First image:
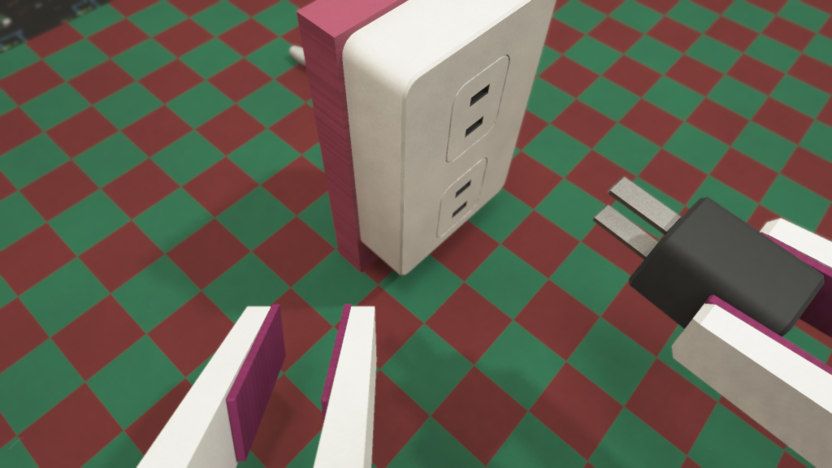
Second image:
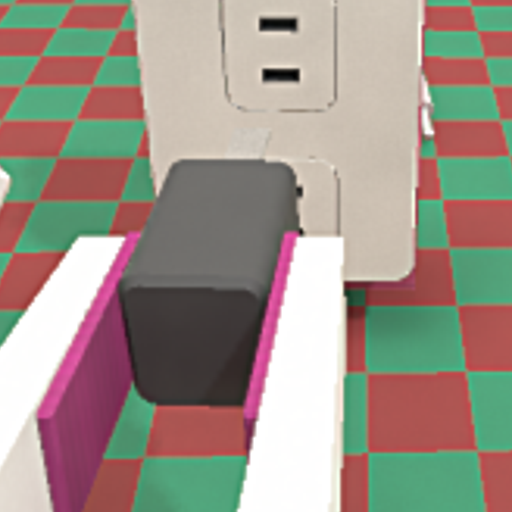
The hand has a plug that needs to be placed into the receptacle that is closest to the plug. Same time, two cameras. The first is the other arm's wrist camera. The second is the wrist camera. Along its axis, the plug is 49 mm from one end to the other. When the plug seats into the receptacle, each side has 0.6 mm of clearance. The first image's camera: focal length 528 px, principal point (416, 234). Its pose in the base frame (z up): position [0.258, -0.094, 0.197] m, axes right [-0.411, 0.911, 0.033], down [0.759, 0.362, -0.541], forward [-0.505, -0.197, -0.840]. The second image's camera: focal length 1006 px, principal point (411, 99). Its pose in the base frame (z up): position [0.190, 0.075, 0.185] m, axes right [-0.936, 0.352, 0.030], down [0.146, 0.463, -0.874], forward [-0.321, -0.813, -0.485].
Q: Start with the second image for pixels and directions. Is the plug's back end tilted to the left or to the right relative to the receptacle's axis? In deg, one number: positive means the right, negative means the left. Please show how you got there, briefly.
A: Tip at (255, 160)
30 mm back along its center line: (223, 265)
If it were straight, that would be at (233, 264)
The difference has a component of 9.4 px to the left
At about 6.48 px/mm, that's 9.4 / 6.48 = 1.5 mm
Its back end leans asin(1.5 / 30) = 3° that way, so its tip points to the right
Answer: -3

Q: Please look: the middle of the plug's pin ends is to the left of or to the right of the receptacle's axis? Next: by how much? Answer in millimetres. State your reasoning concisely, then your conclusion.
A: Tip at (255, 160), receptacle at (279, 50)
Gap along the axis ≈ 45.6 mm
Pushed straight in, it lands at (279, 49)
Its miss has a component of 0.5 px to the left
Scale that way ≈ 4.56 px/mm
Offset = 0.5 / 4.56 = 0.1 mm
Answer: Left, 0.1 mm

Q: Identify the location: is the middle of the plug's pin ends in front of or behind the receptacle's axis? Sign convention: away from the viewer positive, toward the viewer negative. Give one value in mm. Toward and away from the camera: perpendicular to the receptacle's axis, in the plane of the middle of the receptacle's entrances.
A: -0.2

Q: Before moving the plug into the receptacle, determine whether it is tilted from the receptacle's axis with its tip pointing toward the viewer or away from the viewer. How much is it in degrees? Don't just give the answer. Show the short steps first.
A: Tip at (255, 160)
30 mm back along its center line: (223, 265)
If it were straight, that would be at (233, 264)
The difference has a component of 2.8 px away from the viewer
At about 5.07 px/mm, that's 2.8 / 5.07 = 0.6 mm
Its back end leans asin(0.6 / 30) = 1° that way, so its tip points toward the viewer
Answer: Toward, 1 degree
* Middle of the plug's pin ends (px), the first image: (607, 198)
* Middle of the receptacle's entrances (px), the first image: (476, 111)
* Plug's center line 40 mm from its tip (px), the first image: (744, 299)
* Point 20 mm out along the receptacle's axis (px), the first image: (530, 147)
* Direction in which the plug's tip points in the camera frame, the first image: [-0.69, -0.63, 0.37]
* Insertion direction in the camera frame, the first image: [-0.72, -0.59, 0.35]
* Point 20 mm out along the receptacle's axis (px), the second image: (270, 93)
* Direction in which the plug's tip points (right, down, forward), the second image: [0.03, -0.49, 0.87]
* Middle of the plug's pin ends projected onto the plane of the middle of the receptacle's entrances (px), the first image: (476, 111)

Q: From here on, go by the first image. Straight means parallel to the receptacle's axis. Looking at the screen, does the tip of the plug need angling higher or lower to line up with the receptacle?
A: Lower

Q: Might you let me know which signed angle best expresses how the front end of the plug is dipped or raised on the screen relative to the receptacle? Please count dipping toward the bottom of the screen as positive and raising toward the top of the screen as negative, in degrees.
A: -2°
